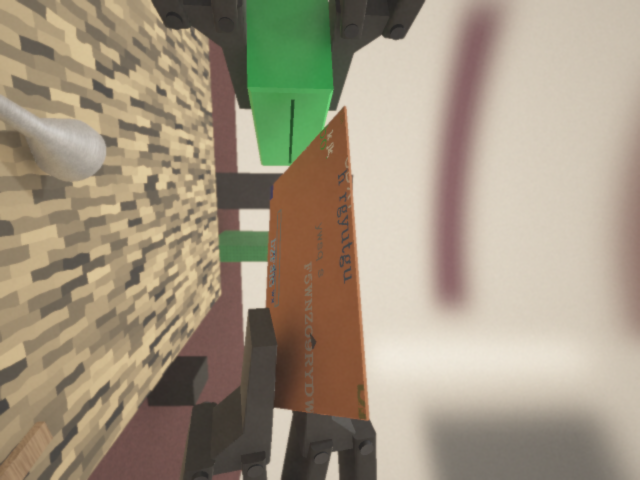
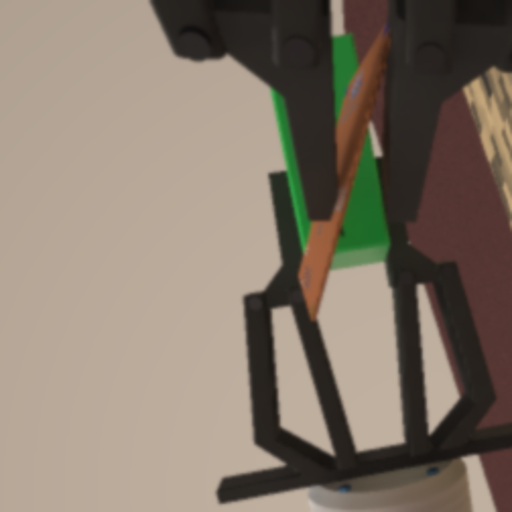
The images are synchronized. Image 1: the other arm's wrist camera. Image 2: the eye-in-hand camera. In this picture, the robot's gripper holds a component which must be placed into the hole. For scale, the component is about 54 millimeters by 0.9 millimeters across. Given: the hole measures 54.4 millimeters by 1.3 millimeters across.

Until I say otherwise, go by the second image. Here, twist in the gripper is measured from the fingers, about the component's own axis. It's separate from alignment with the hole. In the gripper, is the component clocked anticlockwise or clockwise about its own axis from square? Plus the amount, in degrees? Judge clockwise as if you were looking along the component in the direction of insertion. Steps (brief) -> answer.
Across its tip, its midline runs from [301, 271] to [347, 93]
Square in the fingers, that would run from [327, 275] to [318, 86]
So it's rolled about 18° clockwise
Answer: Clockwise, 18°
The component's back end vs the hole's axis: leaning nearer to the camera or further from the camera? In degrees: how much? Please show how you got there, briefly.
Tip at [323, 186]
50 mm back along its center line: [336, 181]
If it were straight, that would be at [315, 126]
The difference has a component of 53.9 px nearer to the camera
At about 4.76 px/mm, that's 53.9 / 4.76 = 11.3 mm
Its back end leans asin(11.3 / 50) = 13° that way, so its tip points further from the camera
Answer: Nearer, 13°
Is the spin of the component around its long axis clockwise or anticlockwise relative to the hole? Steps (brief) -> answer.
Across its tip, its midline runs from [301, 271] to [347, 93]
Matched to the hole, that would run from [339, 274] to [304, 87]
So it's rolled about 27° clockwise
Answer: Clockwise
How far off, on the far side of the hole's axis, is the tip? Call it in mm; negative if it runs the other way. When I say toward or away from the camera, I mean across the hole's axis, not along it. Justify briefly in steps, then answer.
The second image: tip at [323, 186], hole at [325, 147]
The first image: tip at [302, 153], hole at [291, 137]
Let g be the gap along the axis, d the offset away from the second image's camera, and s the offset to the right in the second image
s ≈ -2.0 mm
In the second image it looks -10.3 mm out along the axis: 0.29 g + 0.96 d + 0.01 s = -10.3
In the first image it looks 5.6 mm out along the axis: 0.89 g + 0.46 d - 0.06 s = 5.6
Solving: g = 13.9 mm, d = -14.9 mm
Answer: -14.9
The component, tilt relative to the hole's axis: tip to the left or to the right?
Left
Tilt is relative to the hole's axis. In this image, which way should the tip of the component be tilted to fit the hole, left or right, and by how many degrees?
Right, 4 degrees
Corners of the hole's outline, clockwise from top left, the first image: [290, 101], [294, 101], [291, 162], [288, 162]
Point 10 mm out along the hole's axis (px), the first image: [291, 159]
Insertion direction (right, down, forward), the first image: [-0.05, -0.98, 0.17]
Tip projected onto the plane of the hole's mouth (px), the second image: [324, 197]
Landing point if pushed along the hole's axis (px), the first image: [300, 119]
